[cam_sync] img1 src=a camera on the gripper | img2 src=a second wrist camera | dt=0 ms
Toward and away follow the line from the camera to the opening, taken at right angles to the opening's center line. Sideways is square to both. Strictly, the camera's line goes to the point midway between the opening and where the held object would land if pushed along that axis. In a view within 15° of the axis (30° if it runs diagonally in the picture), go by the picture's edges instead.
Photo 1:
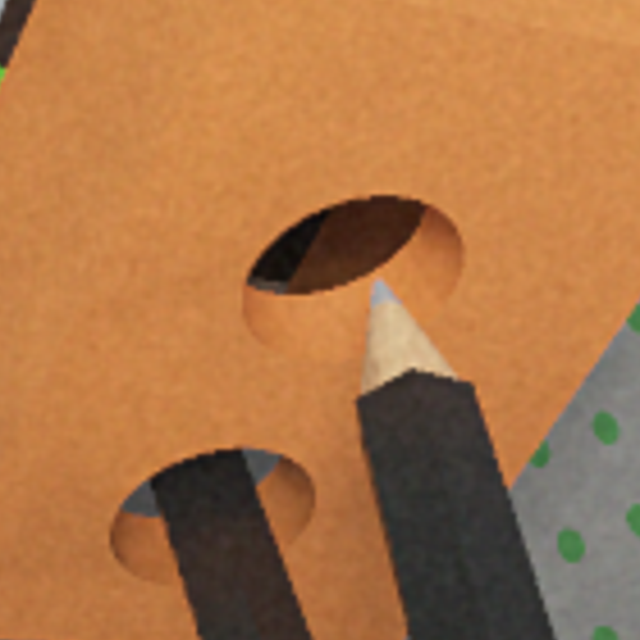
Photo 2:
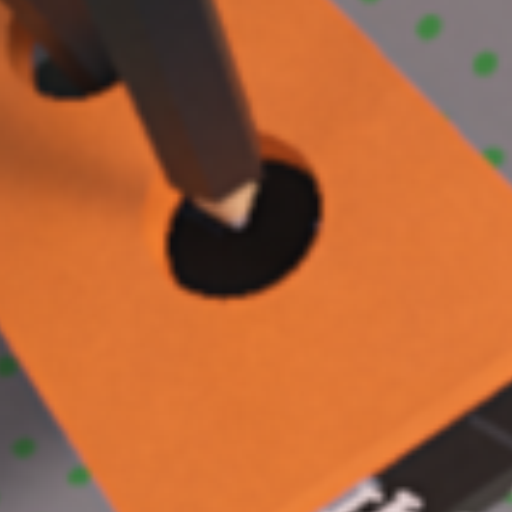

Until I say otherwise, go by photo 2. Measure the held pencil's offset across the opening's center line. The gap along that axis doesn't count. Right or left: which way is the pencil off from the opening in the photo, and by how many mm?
Right, 1.1 mm

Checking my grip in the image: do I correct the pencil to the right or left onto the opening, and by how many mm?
Left, 1.1 mm

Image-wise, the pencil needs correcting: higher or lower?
Higher

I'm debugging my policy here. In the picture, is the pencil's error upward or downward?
Downward

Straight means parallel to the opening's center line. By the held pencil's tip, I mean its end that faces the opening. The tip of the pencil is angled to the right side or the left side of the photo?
It is angled to the left side.

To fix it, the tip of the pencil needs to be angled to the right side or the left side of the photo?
It needs to be angled to the right side.

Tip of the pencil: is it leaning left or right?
Left.

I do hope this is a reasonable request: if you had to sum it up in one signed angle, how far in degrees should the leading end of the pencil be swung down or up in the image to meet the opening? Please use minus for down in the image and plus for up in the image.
+6°
